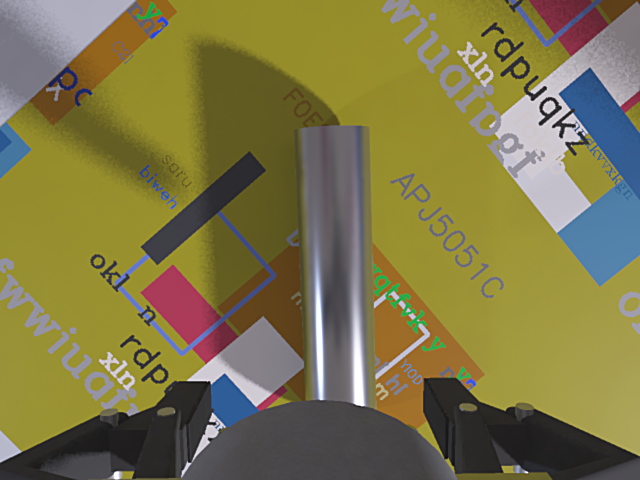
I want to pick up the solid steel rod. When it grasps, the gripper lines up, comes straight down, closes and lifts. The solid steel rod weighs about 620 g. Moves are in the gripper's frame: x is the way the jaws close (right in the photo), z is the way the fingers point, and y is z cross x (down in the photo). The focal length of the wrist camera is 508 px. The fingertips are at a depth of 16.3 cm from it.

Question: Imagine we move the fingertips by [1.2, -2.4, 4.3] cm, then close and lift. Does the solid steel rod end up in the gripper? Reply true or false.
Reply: true
